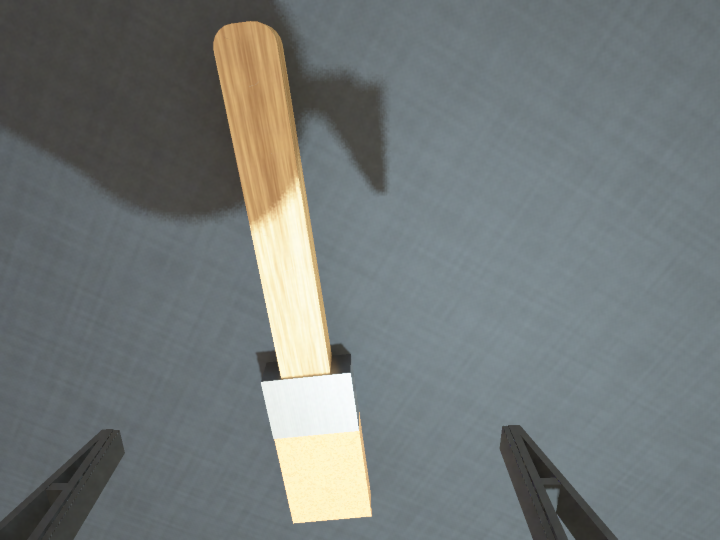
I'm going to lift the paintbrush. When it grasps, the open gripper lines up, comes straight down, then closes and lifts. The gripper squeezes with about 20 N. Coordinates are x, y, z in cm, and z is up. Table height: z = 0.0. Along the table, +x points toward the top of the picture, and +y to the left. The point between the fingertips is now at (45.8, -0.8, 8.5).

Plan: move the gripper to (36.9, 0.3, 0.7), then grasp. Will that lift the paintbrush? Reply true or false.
true
